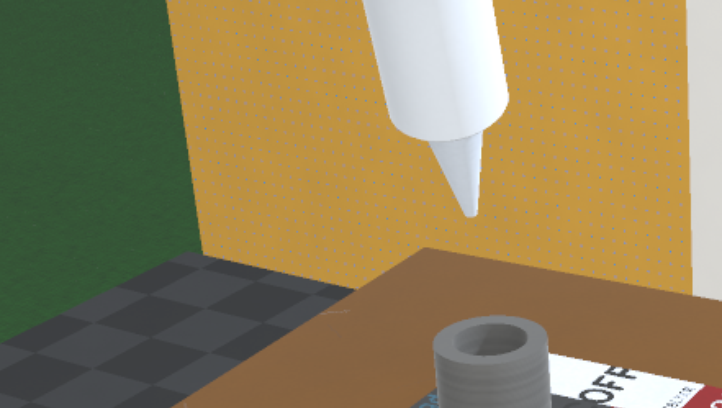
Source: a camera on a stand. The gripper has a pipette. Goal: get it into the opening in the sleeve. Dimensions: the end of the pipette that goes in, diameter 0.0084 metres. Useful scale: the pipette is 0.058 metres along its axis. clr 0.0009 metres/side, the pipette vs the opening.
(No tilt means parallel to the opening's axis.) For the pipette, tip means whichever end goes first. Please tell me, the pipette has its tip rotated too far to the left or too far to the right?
Too far to the right.
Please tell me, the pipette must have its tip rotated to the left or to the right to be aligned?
To the left.
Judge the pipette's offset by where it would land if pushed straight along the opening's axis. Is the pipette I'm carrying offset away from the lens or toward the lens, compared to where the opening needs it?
It's offset toward the lens.
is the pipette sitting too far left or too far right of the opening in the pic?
too far left
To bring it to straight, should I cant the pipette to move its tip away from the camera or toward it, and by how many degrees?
Tip toward the camera, 20°
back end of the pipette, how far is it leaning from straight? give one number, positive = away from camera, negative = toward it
-20°
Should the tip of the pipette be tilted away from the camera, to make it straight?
No
